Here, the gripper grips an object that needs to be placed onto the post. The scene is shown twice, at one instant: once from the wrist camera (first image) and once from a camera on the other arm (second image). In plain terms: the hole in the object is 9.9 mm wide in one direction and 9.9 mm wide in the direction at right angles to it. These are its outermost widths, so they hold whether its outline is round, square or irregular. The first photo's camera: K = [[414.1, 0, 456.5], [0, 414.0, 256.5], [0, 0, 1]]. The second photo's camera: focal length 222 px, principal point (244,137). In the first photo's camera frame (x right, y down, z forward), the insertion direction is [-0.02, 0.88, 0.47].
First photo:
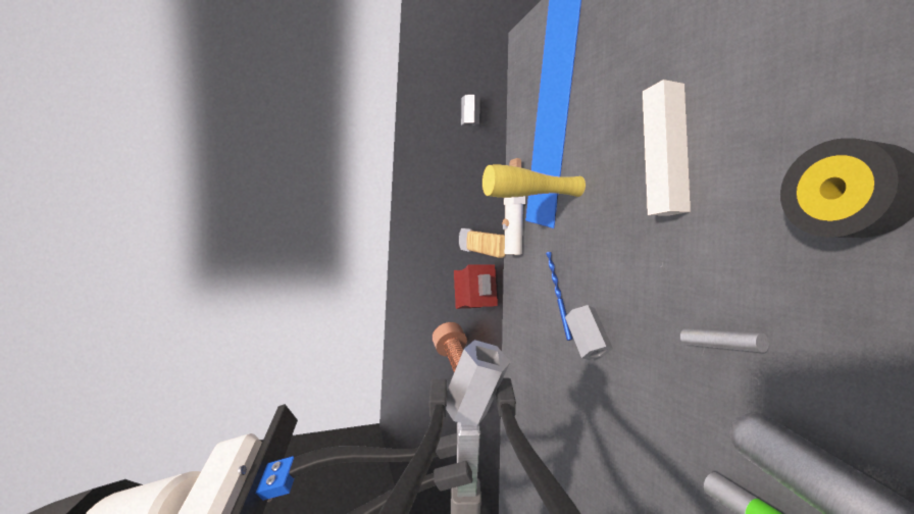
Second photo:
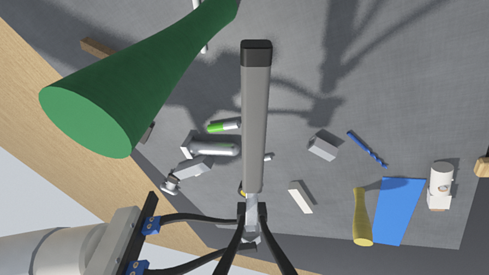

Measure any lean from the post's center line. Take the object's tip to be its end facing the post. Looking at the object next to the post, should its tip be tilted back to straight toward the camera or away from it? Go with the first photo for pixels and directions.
Its tip should be tilted back away from the camera.
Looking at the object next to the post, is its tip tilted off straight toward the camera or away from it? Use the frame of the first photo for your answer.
Its tip is tilted off toward the camera.
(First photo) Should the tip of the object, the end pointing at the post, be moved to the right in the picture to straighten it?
Yes
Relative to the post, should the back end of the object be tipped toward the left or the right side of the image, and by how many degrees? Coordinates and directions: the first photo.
Toward the left side, 17 degrees
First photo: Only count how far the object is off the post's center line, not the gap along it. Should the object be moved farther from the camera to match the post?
Yes
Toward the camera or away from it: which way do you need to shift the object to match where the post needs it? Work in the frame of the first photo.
Away
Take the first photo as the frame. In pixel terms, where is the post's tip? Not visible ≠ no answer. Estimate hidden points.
(468,424)
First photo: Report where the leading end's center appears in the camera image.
(464,409)
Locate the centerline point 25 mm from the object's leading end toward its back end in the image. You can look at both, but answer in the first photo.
(484,363)
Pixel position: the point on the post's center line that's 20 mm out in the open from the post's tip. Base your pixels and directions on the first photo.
(470,391)
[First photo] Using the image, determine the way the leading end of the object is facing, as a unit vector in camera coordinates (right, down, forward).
[-0.32, 0.88, 0.35]
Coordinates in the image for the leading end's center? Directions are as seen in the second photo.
(249,230)
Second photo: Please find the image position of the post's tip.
(251,221)
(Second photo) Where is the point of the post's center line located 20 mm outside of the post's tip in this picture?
(250,233)
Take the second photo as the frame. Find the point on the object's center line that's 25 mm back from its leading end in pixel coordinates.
(251,235)
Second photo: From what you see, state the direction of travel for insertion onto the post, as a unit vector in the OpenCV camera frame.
[0.00, -0.79, -0.61]
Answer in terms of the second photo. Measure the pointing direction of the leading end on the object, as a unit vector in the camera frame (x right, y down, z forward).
[-0.09, -0.56, -0.82]
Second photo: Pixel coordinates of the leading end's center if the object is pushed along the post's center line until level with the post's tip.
(249,223)
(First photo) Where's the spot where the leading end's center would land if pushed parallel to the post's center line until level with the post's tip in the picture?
(463,426)
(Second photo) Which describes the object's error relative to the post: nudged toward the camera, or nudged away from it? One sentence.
It's nudged toward the camera.
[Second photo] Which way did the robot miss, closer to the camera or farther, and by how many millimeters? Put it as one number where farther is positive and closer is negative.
-2 mm
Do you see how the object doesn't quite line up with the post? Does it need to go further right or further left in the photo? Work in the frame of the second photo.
It needs to go further right.
